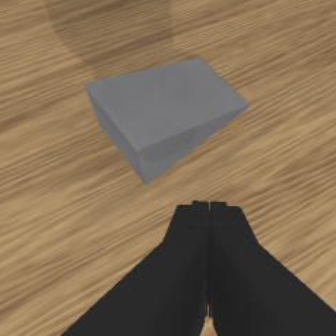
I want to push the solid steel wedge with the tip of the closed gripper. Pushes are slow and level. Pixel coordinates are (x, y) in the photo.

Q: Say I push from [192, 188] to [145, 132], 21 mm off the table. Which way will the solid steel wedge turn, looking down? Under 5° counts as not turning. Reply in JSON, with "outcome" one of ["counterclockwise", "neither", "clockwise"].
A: {"outcome": "clockwise"}
